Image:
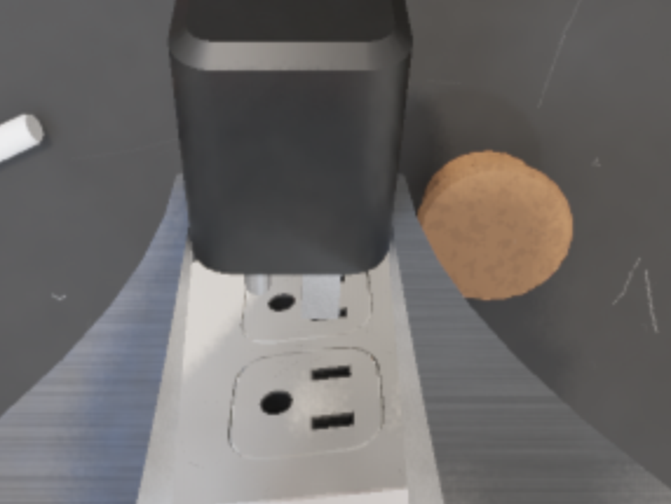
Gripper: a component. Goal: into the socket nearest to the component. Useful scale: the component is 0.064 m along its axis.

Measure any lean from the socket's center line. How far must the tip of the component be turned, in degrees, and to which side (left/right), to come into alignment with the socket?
6.4 degrees, right

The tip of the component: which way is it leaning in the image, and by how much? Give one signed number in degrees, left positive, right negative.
6.4°

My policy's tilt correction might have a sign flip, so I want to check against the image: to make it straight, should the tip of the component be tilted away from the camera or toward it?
The tip should be tilted toward the camera.

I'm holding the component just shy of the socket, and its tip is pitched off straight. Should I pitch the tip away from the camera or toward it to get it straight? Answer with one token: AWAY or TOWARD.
TOWARD

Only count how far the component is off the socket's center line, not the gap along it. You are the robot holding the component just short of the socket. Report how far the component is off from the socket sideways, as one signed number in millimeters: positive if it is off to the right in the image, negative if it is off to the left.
+1.1 mm

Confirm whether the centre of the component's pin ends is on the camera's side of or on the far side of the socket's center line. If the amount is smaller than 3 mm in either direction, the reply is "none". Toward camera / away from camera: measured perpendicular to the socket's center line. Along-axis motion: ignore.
camera's side

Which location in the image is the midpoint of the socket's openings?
[306, 398]

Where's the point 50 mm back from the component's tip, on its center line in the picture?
[290, 73]

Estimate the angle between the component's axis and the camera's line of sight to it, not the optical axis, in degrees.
35.5°

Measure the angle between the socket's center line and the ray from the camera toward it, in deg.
48.2°

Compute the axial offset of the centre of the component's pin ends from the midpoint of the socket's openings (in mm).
29.0 mm

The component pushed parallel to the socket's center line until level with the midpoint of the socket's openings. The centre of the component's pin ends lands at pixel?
[314, 413]

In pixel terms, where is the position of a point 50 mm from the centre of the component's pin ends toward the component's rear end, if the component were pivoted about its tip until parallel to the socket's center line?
[240, 24]
